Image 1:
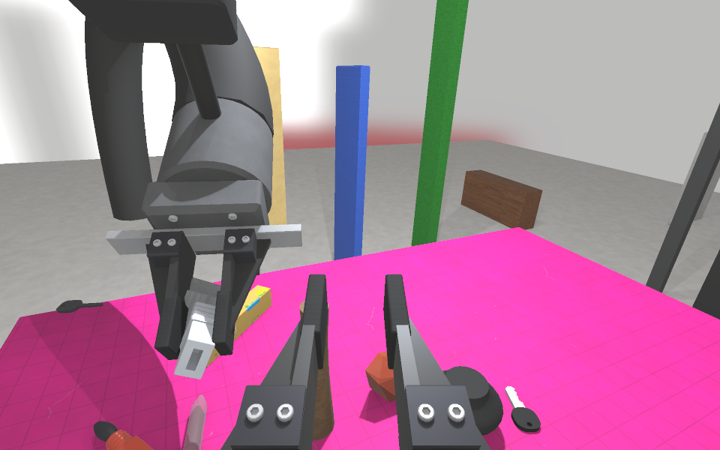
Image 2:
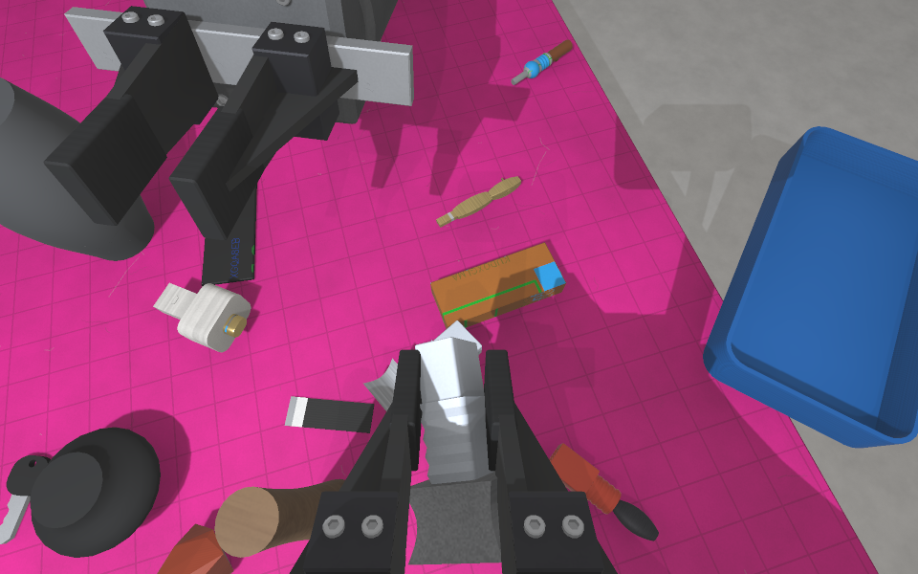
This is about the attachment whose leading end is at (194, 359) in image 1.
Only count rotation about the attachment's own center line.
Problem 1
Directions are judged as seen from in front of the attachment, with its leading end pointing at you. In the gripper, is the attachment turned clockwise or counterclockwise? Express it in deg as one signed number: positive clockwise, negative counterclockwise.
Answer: 25
